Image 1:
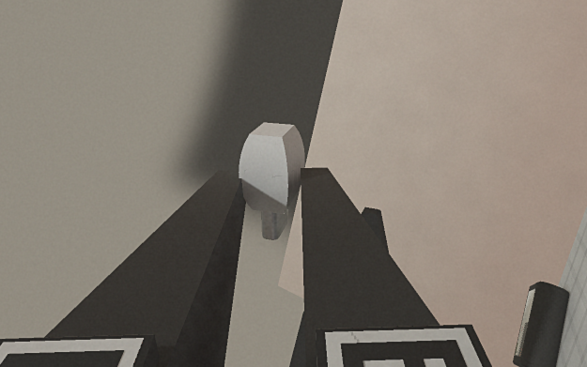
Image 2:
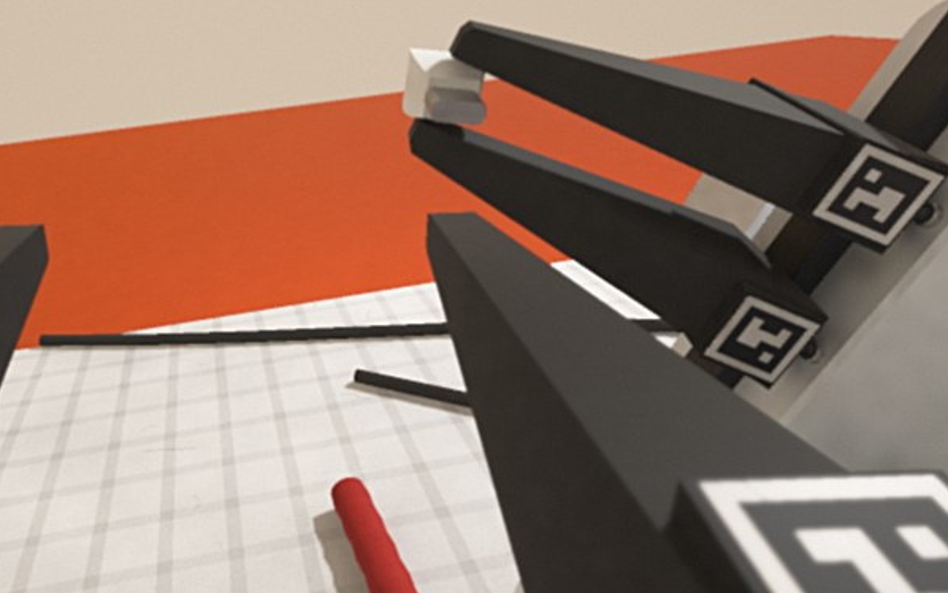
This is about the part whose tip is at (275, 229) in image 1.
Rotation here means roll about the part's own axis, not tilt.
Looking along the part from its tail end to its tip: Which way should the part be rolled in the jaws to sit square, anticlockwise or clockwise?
anticlockwise
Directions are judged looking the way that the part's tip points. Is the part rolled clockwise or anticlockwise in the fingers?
clockwise
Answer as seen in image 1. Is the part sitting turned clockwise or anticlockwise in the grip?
clockwise
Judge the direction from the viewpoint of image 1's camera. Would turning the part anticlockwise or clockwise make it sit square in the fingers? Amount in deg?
anticlockwise, 17 deg
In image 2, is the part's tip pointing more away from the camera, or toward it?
toward
